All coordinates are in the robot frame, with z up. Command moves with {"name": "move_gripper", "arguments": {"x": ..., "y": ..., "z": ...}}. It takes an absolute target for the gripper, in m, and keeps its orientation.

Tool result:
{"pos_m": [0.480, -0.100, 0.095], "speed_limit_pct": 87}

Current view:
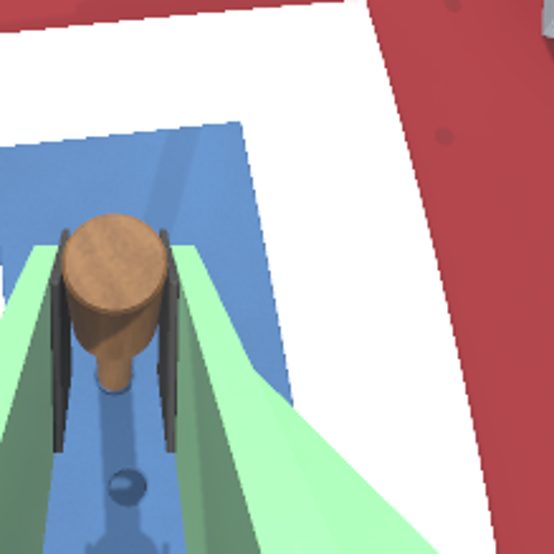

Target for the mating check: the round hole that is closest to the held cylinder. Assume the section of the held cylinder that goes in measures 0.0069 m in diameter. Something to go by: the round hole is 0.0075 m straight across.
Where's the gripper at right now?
[0.480, -0.100, 0.095]
